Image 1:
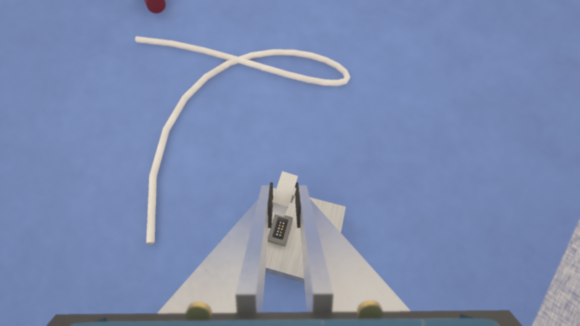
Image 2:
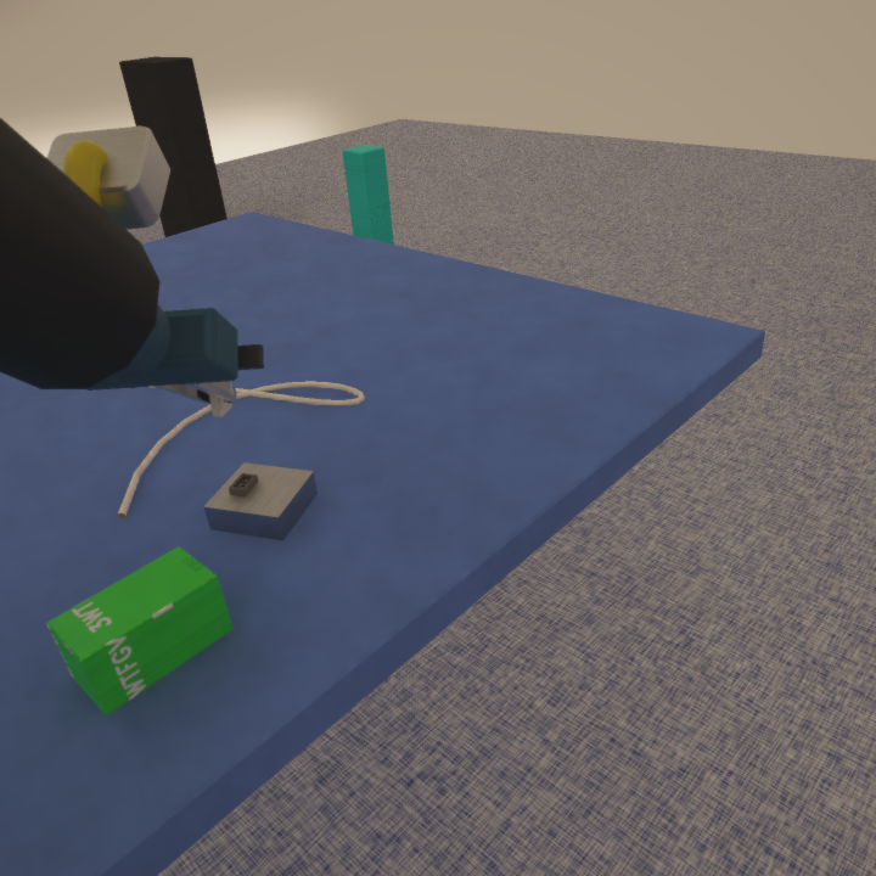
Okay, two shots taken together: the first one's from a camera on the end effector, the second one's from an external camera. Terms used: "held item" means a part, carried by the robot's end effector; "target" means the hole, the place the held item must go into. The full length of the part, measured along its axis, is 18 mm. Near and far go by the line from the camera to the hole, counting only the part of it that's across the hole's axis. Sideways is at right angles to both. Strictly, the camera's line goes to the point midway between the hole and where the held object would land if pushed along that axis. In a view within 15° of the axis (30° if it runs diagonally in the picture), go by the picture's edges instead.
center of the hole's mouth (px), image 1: (280, 228)
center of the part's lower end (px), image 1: (281, 202)
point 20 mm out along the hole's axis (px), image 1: (280, 217)
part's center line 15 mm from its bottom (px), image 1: (284, 191)
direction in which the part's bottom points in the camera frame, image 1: [-0.11, 0.42, 0.90]
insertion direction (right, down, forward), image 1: [-0.03, 0.46, 0.89]
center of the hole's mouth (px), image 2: (242, 481)
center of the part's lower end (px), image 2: (222, 411)
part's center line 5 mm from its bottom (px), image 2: (221, 404)
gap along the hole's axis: 56.2 mm
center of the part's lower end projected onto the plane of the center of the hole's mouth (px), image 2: (241, 485)
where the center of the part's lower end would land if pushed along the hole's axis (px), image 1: (280, 235)

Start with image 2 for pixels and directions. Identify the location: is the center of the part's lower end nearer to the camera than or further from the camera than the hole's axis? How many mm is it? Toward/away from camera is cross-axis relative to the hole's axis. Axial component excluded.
nearer, 4.3 mm

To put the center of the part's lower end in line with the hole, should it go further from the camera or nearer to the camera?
further

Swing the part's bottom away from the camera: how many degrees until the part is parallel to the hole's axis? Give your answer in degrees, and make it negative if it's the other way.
-5

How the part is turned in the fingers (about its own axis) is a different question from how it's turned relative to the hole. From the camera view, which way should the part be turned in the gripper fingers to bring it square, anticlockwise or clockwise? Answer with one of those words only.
anticlockwise
